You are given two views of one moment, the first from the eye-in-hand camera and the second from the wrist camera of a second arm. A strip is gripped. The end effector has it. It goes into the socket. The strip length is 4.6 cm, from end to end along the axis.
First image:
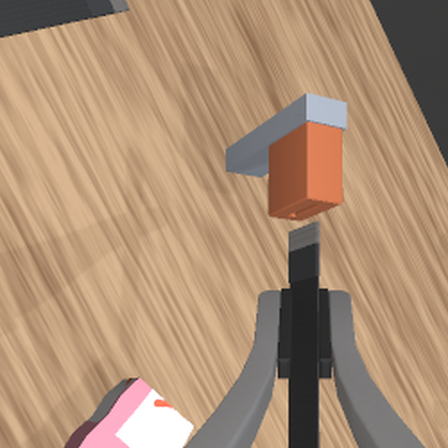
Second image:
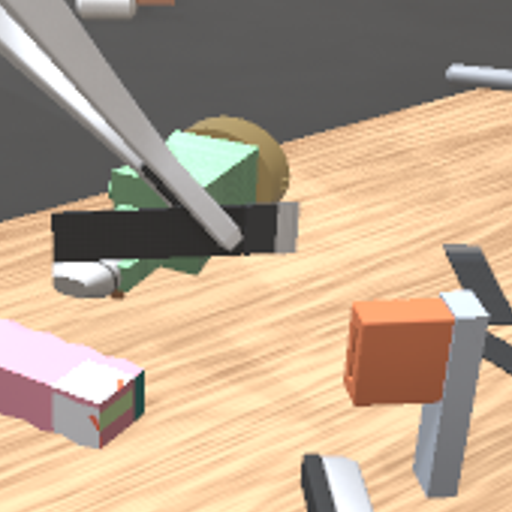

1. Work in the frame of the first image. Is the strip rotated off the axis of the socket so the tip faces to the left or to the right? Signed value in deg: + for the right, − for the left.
0
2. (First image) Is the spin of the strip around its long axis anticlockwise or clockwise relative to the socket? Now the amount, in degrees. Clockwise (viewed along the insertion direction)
0°
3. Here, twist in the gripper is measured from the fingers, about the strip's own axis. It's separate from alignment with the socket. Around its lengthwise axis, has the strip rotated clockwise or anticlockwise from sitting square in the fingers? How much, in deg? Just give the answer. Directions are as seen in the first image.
Clockwise, 31°
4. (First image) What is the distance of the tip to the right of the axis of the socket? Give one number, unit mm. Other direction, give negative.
0
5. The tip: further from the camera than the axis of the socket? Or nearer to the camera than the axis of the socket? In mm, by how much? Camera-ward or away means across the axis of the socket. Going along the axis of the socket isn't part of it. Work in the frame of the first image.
Nearer, 24 mm
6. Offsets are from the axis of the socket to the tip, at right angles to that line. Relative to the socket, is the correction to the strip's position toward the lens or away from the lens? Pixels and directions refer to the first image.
Away from the lens
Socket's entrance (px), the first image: (304, 210)
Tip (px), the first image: (303, 226)
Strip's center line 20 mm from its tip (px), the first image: (303, 334)
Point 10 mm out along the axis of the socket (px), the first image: (304, 255)
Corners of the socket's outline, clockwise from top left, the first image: (289, 215), (313, 204), (319, 205), (295, 216)
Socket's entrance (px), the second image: (352, 354)
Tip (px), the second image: (297, 227)
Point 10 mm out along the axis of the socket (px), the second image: (299, 356)
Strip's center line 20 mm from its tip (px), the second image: (190, 232)
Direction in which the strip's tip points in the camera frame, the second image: [1.00, -0.05, 0.06]
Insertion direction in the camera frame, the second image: [1.00, -0.05, 0.06]
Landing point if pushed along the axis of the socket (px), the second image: (348, 225)
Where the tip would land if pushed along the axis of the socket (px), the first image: (304, 177)
